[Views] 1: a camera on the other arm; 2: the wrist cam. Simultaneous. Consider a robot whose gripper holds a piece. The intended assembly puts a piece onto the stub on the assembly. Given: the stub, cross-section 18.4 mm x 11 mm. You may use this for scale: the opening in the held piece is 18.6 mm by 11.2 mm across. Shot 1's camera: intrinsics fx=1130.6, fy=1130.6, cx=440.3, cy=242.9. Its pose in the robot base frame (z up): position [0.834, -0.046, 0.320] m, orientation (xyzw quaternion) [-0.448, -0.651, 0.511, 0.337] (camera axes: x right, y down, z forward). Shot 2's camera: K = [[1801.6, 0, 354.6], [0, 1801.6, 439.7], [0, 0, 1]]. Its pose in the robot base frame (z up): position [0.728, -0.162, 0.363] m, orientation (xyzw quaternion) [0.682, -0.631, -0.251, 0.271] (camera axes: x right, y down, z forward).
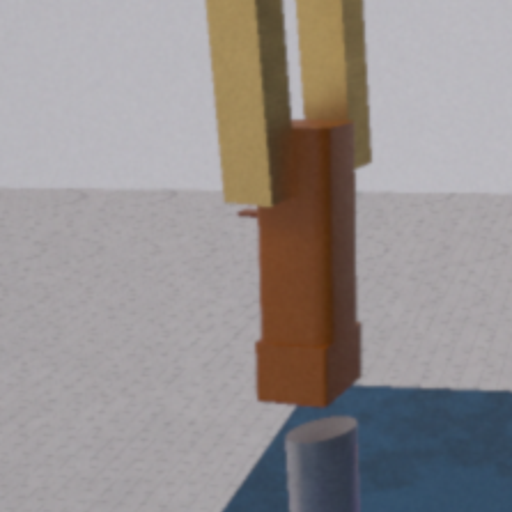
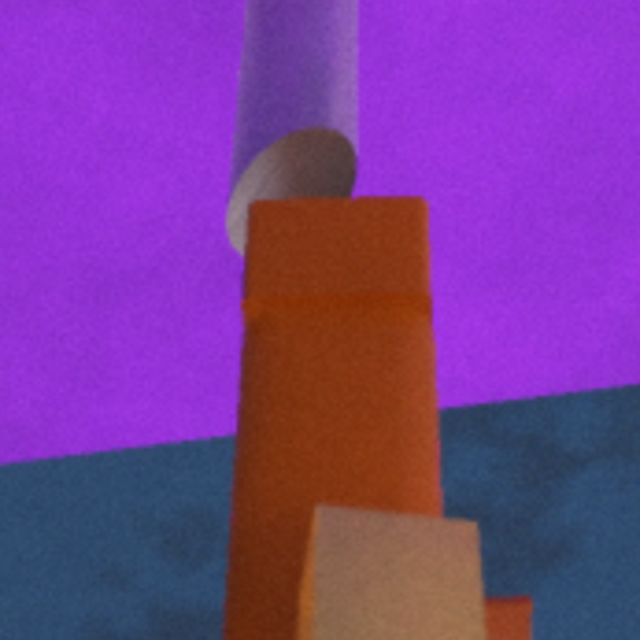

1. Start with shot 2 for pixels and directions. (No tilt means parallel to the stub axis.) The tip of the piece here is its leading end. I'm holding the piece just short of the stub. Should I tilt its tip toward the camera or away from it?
Away from the camera.

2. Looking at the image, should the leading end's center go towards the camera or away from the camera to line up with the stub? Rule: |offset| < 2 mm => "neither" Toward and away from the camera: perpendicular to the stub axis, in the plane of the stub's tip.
Towards

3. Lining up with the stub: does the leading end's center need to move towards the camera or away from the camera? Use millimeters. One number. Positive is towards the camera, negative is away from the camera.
6.5

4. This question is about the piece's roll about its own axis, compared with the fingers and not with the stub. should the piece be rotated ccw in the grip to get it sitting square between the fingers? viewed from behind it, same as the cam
no

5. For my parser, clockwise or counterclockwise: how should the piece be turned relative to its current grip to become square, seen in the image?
clockwise

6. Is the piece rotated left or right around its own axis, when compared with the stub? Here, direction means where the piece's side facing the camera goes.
Left

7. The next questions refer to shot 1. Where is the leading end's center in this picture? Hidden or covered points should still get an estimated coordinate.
(310, 388)

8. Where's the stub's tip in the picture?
(321, 429)

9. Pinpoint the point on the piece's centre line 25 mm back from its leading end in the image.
(309, 285)

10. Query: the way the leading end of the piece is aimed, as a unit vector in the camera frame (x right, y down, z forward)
[0.00, 0.98, 0.19]

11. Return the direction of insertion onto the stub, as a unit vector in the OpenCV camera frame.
[0.02, 0.97, 0.25]

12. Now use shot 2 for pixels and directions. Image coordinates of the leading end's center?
(342, 291)

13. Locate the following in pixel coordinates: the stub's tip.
(291, 196)

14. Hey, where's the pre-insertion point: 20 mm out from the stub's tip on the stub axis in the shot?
(285, 323)

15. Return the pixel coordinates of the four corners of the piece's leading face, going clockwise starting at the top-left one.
(246, 197), (428, 193), (430, 376), (265, 380)

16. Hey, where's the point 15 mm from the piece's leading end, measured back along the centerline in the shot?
(341, 398)

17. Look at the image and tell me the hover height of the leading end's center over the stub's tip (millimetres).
6.9

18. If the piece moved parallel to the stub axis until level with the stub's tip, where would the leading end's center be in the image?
(343, 249)

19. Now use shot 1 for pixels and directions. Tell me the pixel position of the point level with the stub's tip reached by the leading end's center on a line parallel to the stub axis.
(312, 416)

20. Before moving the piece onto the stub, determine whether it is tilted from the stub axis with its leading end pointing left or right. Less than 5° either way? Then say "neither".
neither

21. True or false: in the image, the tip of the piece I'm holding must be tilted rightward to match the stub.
True
